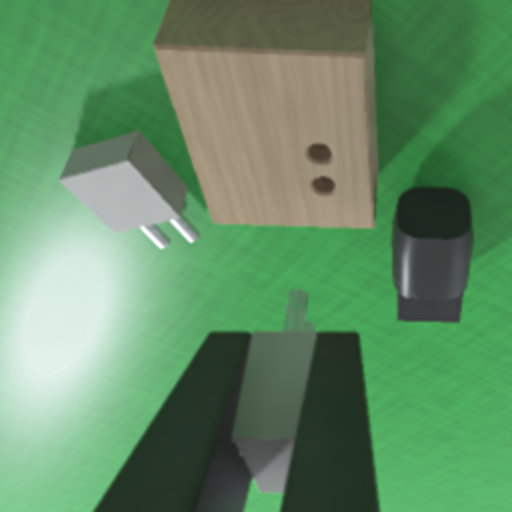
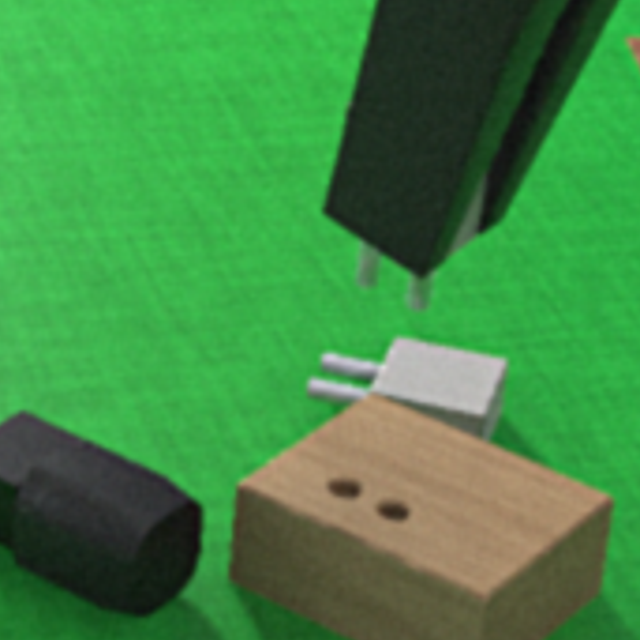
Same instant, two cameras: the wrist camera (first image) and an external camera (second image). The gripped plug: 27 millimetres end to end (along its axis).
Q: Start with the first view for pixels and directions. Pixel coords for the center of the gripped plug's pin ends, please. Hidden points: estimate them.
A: (302,311)
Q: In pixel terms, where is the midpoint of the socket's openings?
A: (321,170)
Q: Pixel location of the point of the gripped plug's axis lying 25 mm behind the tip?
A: (281,452)
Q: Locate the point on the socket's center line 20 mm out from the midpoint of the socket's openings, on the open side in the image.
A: (310,252)
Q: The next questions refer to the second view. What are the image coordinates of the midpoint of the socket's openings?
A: (370,498)
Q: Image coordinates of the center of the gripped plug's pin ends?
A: (391,293)
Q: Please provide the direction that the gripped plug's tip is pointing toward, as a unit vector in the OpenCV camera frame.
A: [-0.08, 0.85, 0.52]
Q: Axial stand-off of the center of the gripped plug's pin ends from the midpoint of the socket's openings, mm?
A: 32 mm
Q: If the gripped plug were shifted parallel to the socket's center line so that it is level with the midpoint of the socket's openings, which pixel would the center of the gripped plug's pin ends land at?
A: (369,498)
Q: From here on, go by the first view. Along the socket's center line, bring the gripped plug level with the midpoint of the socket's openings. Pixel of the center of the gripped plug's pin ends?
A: (322,170)
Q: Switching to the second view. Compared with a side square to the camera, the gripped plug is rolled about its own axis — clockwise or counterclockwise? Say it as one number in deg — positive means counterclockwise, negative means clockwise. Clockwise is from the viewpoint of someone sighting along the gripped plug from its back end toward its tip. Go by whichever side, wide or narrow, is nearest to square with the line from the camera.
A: -27
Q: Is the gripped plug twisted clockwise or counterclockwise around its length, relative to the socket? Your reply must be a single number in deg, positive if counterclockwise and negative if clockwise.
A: 3
